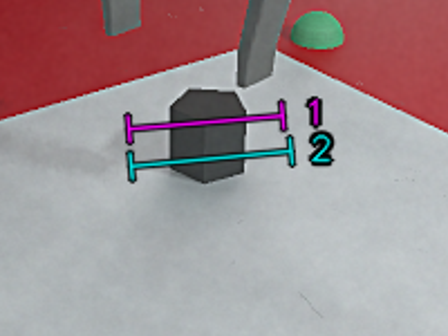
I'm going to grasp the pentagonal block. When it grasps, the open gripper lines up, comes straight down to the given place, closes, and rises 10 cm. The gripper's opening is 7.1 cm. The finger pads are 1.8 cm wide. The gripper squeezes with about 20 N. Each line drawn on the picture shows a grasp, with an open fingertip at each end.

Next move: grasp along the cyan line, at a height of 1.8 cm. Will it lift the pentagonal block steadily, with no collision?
No
